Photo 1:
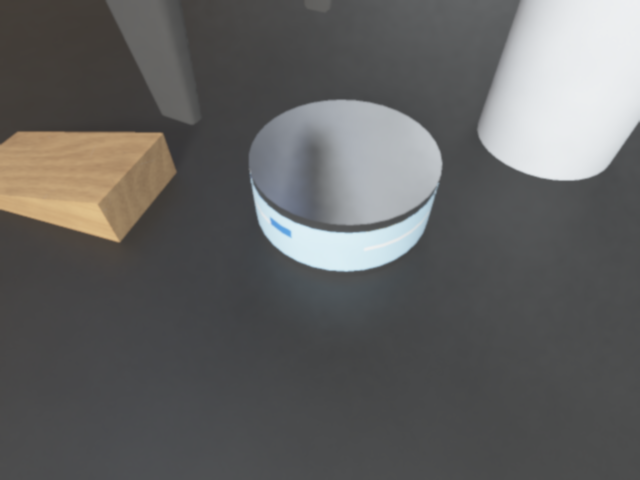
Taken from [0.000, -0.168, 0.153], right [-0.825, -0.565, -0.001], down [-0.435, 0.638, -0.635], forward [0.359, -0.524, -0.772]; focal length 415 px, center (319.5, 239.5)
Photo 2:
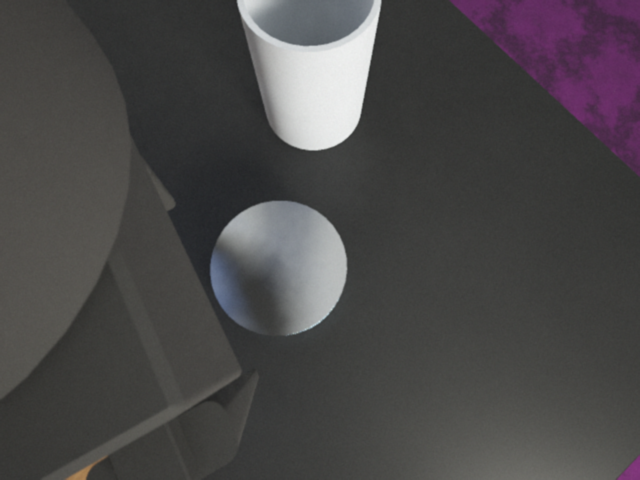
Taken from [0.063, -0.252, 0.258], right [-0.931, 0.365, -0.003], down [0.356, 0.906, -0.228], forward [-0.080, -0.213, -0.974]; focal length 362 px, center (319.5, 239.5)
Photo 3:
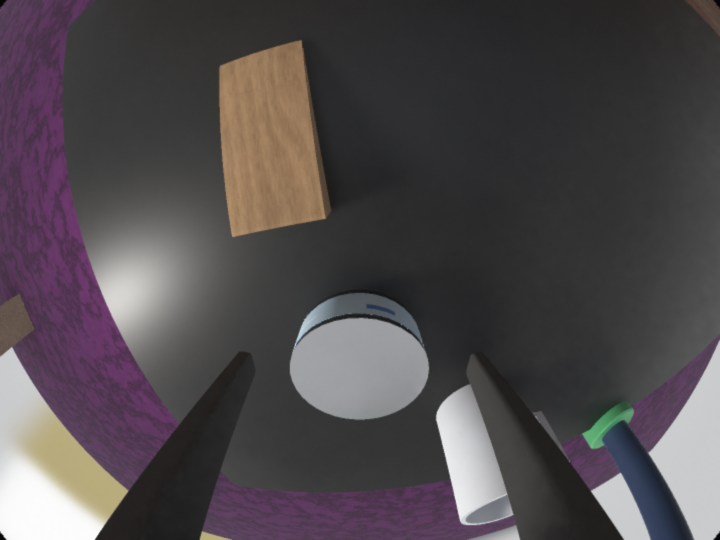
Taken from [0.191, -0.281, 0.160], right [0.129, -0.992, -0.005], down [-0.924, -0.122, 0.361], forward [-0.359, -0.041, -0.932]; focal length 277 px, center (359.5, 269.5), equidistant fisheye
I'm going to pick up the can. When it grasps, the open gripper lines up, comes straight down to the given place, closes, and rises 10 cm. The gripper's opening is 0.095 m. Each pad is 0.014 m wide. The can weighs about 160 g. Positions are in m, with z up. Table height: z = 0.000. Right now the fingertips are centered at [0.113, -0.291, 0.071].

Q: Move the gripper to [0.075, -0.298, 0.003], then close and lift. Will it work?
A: Yes.

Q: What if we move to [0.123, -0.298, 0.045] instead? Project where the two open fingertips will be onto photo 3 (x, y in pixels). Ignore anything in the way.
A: [281, 317] and [469, 316]

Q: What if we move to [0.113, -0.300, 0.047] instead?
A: [285, 335] and [469, 334]

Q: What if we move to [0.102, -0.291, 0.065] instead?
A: [259, 372] and [457, 373]

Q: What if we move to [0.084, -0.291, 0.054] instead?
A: [267, 382] and [441, 384]

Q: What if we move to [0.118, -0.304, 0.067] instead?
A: [283, 355] and [493, 351]

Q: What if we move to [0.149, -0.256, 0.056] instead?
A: [191, 266] and [405, 266]

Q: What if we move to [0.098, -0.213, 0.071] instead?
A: [134, 351] and [289, 374]

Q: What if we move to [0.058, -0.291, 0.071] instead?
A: [264, 432] and [433, 436]
